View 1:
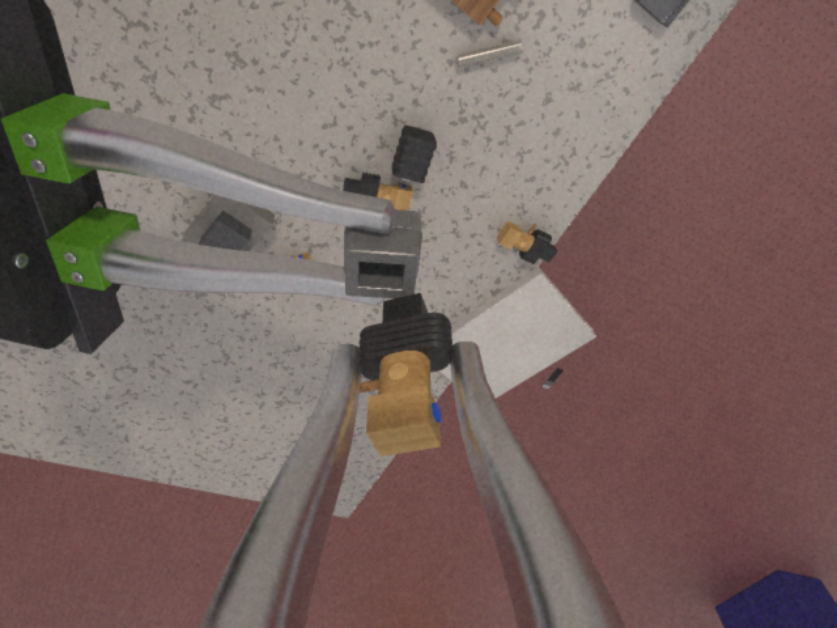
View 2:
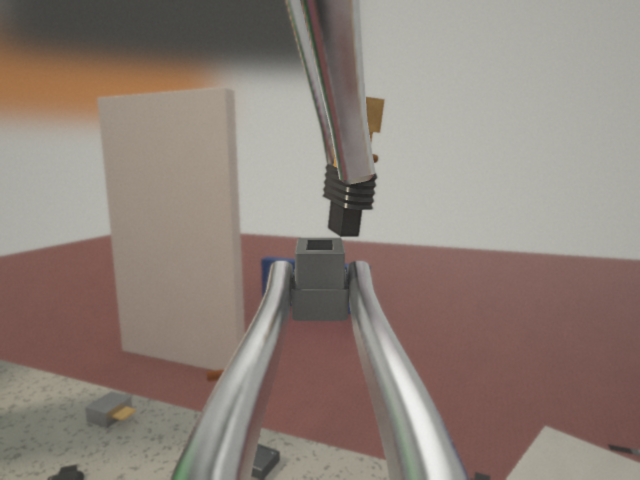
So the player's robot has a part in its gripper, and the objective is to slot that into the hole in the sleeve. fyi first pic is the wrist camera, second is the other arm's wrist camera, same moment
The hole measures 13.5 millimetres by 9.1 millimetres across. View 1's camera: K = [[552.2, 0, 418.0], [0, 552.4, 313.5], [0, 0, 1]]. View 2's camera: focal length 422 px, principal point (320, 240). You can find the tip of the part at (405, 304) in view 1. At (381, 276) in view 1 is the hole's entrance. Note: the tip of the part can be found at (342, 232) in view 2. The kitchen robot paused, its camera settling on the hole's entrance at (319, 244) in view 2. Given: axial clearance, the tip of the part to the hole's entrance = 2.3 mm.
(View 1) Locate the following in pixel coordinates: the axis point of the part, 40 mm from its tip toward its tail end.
(404, 412)

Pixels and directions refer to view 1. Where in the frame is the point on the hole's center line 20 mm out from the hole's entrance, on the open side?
(379, 318)

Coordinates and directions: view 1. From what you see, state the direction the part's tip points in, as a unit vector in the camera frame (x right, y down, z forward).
[-0.01, -0.70, 0.71]

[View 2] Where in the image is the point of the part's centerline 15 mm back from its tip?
(347, 193)

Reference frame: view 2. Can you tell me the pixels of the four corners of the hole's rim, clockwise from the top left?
(307, 239), (332, 239), (333, 249), (306, 249)

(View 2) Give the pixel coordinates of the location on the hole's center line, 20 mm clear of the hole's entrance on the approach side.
(319, 188)

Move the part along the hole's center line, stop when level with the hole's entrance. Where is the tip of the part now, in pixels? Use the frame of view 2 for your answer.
(342, 238)

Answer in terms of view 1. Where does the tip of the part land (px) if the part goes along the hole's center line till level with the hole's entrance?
(405, 300)

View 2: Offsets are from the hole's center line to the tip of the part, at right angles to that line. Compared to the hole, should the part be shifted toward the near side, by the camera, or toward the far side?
Toward the near side, 8.4 mm.

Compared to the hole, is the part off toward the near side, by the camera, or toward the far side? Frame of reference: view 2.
Toward the far side, 8.4 mm.

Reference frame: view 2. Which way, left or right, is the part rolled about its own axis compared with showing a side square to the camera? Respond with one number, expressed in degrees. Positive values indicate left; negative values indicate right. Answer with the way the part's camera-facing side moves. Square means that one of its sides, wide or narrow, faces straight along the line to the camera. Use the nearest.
-26.9

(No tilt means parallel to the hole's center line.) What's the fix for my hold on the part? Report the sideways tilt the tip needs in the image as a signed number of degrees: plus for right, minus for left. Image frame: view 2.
5.8°

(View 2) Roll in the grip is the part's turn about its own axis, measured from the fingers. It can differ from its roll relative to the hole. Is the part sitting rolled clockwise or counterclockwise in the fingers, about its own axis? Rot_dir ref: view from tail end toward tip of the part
counterclockwise

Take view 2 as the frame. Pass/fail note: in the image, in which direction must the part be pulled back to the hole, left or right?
Left

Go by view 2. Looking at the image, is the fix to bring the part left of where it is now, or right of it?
The fix is to bring it left.

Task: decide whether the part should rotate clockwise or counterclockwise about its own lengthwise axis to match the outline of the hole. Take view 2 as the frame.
clockwise
